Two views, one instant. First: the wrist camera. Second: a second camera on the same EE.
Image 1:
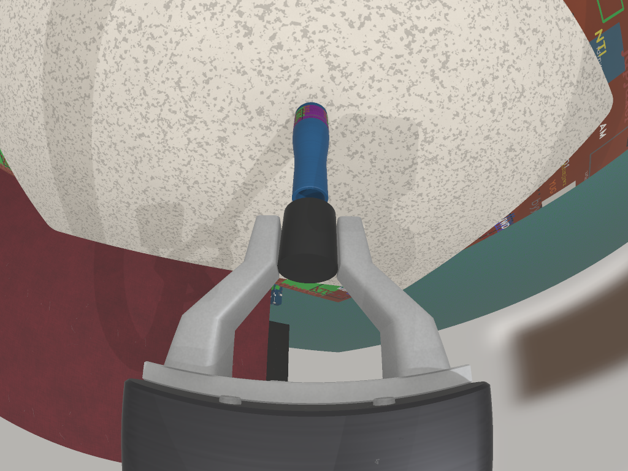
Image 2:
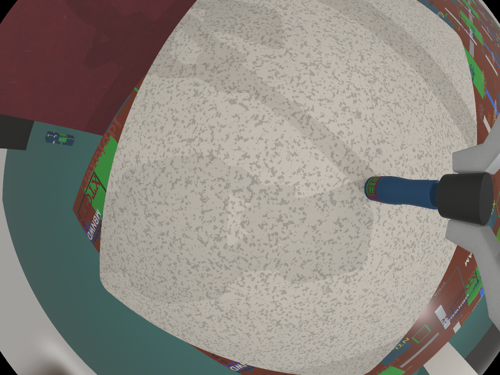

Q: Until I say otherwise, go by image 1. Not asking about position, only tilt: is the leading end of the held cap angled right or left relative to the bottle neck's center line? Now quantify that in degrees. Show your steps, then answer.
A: Leading end at (309, 215)
20 mm back along its center line: (307, 258)
If it were straight, that would be at (309, 260)
The difference has a component of 1.5 px left
At about 2.88 px/mm, that's 1.5 / 2.88 = 0.5 mm
Its tail end leans asin(0.5 / 20) = 1° that way, so its leading end points right
Answer: Right, 1°

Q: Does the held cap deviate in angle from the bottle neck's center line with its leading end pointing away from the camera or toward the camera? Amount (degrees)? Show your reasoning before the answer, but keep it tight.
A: If it were straight, the held cap would be seen about 52° from end-on
It's seen about 48° from end-on
Its tail end leans 52 - 48 = 4° toward the camera, so its leading end points away from the camera
Answer: Away, 4°

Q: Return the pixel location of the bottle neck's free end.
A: (310, 199)

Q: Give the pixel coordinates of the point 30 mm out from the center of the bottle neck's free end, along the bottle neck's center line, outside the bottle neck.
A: (309, 265)

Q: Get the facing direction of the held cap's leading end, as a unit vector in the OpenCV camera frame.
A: [0.02, -0.80, 0.60]

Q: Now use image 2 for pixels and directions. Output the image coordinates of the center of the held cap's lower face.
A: (446, 196)

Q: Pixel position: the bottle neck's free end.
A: (436, 194)

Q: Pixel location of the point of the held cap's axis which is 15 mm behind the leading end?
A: (470, 197)

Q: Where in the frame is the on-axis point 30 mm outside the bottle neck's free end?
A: (482, 200)

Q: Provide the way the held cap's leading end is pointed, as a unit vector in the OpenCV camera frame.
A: [0.06, -0.02, 1.00]

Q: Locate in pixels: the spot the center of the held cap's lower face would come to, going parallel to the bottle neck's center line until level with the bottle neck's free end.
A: (435, 194)

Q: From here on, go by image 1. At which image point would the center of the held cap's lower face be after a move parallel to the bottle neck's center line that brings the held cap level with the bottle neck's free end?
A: (310, 200)

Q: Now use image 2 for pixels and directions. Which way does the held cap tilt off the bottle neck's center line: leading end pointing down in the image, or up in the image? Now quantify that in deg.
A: Down, 2°
